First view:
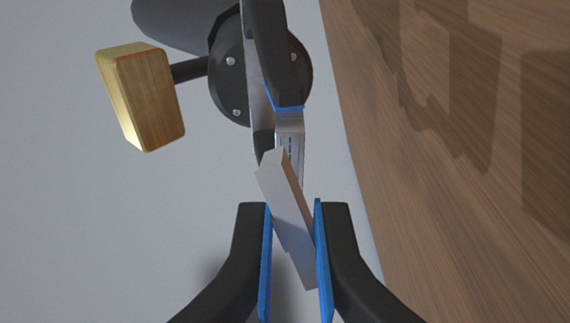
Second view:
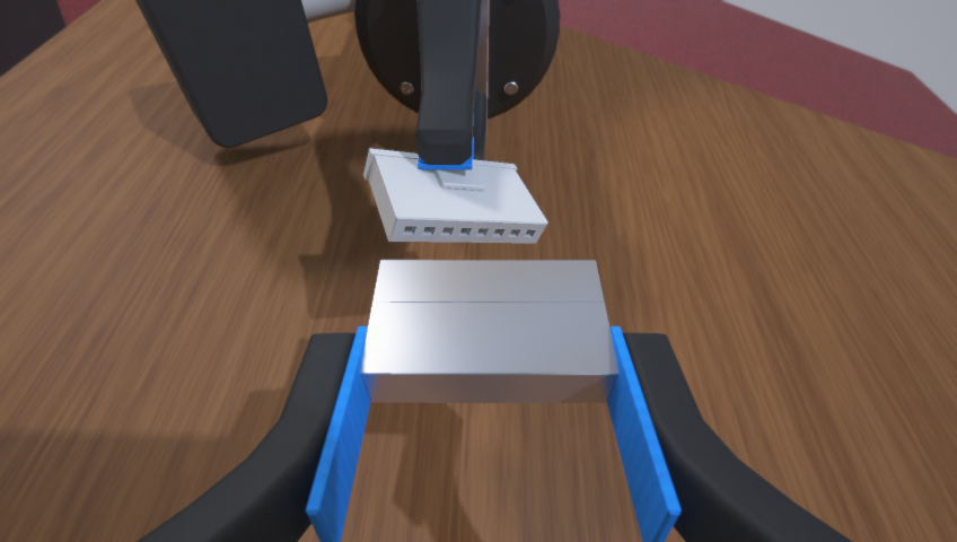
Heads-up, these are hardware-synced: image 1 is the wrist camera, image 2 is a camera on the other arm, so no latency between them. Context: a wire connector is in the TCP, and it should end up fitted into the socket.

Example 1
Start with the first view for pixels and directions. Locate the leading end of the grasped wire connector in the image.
(293, 196)
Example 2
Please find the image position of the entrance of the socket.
(289, 177)
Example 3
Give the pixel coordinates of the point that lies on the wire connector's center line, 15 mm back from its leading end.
(294, 218)
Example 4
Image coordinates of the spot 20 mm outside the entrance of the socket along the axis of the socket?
(290, 217)
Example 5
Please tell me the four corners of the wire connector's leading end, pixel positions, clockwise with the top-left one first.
(264, 151), (283, 144), (320, 238), (302, 243)
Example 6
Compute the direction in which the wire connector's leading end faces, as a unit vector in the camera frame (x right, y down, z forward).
[0.03, -0.30, 0.96]
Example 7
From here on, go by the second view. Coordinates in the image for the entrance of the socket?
(487, 276)
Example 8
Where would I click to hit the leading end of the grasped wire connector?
(473, 232)
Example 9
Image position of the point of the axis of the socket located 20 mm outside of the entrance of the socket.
(486, 207)
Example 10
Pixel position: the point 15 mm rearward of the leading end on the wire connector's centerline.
(452, 188)
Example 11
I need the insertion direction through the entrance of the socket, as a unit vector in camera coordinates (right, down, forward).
[0.00, 0.76, -0.65]
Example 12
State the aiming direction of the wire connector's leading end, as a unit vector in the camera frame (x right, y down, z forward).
[0.34, 0.73, -0.59]
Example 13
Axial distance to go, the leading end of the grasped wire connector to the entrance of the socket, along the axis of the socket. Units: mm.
13.4 mm
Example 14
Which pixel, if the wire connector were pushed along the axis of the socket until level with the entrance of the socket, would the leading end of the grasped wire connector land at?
(473, 280)
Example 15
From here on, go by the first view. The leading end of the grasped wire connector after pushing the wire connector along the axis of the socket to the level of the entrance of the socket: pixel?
(293, 172)
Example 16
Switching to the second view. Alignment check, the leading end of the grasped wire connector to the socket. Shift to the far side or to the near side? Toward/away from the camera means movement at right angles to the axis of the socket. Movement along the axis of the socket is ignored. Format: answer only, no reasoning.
near side
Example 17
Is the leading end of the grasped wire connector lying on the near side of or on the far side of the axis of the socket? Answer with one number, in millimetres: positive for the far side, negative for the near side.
1.2
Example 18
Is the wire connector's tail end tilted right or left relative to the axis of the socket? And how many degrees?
left, 20 degrees
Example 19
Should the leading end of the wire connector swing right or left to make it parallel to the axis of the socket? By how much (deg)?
left, 20 degrees
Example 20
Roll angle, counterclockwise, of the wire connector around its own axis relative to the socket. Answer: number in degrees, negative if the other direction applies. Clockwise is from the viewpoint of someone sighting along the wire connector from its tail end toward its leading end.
21
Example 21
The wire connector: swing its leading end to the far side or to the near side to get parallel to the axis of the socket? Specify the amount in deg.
near side, 1 degree
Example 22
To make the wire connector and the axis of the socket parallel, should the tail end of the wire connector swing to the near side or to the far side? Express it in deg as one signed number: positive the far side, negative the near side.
1
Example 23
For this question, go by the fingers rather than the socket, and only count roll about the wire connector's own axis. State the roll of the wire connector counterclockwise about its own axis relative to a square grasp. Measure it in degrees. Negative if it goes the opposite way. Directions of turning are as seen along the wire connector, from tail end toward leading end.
21
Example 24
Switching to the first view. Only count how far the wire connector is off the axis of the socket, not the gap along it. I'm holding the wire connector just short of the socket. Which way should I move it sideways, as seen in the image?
Left.
